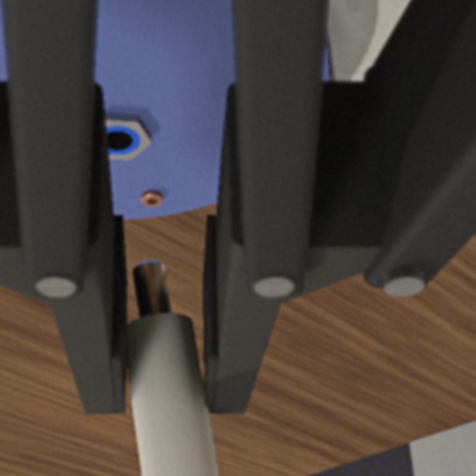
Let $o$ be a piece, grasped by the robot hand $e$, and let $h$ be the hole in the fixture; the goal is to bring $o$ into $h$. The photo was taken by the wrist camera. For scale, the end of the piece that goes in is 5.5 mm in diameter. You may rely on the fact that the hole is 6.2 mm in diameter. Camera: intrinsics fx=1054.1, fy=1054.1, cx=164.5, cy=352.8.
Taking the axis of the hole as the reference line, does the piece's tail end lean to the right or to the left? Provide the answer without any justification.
right

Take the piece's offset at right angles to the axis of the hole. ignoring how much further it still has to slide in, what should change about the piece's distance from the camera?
make it farther

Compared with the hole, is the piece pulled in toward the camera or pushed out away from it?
Pulled in

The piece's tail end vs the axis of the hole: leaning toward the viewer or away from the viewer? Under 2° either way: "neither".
away

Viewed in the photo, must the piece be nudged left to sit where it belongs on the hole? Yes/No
Yes

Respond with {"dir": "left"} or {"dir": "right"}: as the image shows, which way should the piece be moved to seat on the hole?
{"dir": "left"}
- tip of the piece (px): [147, 264]
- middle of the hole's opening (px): [117, 140]
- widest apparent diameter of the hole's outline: 32 px
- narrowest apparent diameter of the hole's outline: 20 px
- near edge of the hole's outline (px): [116, 130]
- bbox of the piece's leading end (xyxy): [136, 259, 159, 269]
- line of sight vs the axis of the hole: 52°
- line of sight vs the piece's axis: 67°
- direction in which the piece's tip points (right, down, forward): [-0.15, -0.94, 0.32]
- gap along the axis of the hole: 36.2 mm
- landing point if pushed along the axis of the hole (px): [143, 92]
